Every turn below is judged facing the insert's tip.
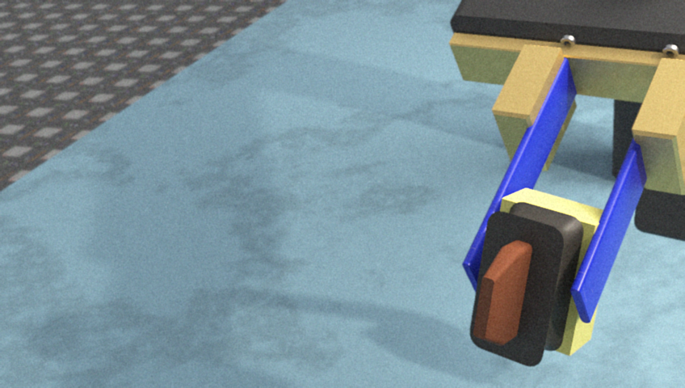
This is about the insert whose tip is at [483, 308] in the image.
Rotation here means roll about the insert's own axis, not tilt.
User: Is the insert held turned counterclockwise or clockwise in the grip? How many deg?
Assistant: Clockwise, 5°

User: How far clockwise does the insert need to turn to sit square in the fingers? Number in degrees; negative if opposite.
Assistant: -5
